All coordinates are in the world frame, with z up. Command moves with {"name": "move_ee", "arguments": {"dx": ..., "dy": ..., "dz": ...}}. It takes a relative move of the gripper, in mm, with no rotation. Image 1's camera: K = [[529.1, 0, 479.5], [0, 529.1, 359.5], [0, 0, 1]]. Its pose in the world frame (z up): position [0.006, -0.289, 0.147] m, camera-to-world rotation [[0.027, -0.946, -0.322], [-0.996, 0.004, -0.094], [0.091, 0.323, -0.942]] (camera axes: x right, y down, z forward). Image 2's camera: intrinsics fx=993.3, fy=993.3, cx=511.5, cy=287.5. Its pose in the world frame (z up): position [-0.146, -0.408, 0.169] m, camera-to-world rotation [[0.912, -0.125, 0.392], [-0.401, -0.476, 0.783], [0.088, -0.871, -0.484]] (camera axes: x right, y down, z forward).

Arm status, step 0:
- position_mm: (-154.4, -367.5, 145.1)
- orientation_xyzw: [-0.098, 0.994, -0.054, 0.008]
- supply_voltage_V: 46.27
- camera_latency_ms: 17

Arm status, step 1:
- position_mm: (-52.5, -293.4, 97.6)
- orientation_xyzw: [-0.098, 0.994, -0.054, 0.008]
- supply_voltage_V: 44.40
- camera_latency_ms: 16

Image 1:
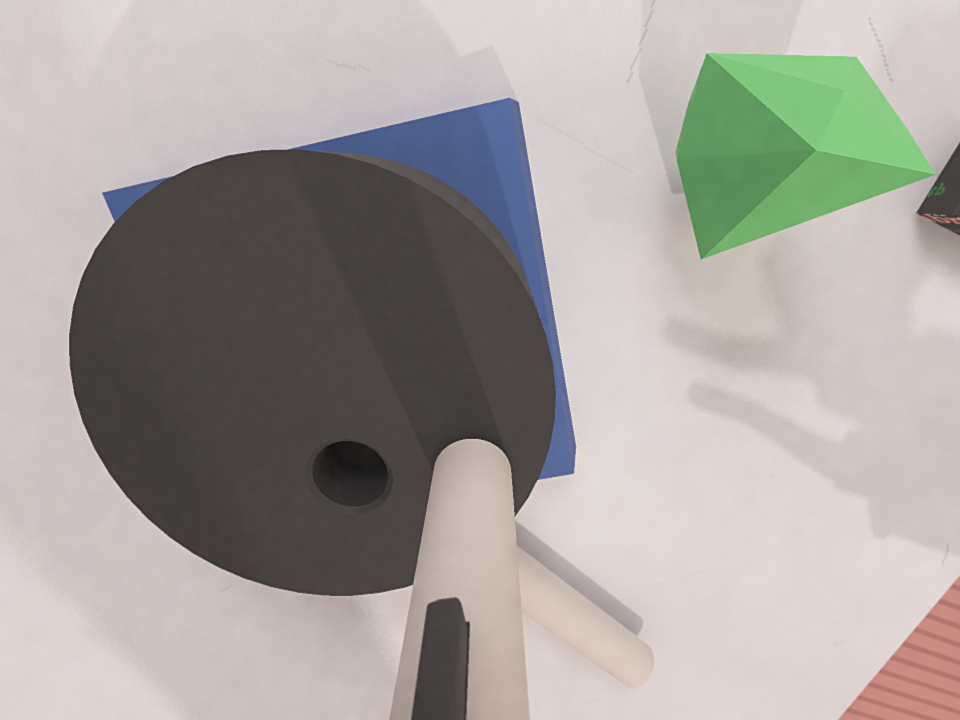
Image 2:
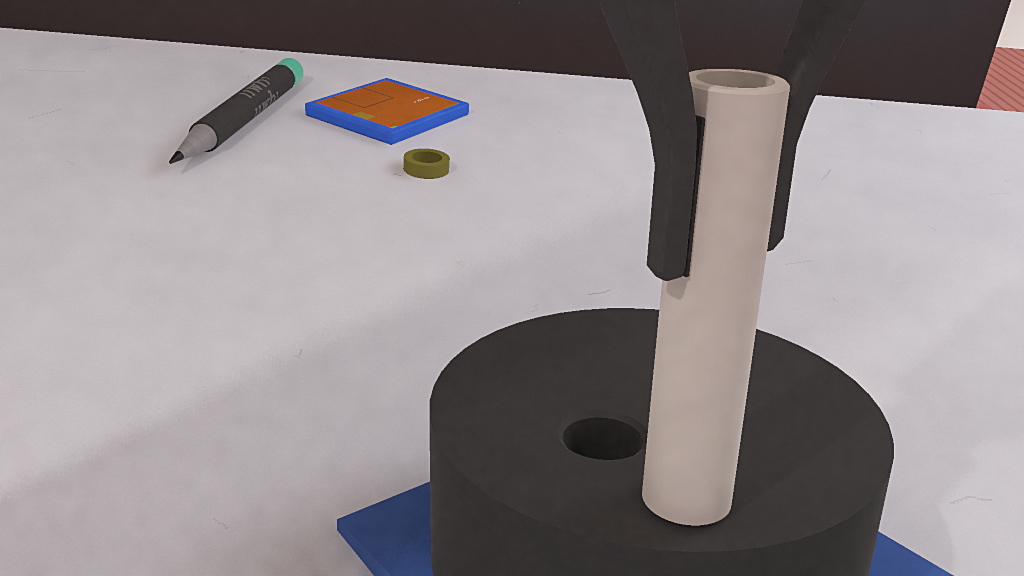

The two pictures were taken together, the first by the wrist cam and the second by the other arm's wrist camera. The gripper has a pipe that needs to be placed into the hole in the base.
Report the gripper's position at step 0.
(-154.4, -367.5, 145.1)
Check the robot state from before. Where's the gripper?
(-52.5, -293.4, 97.6)
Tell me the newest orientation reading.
[-0.098, 0.994, -0.054, 0.008]
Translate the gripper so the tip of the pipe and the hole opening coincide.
{"name": "move_ee", "arguments": {"dx": -2.7, "dy": 25.7, "dz": -4.0}}
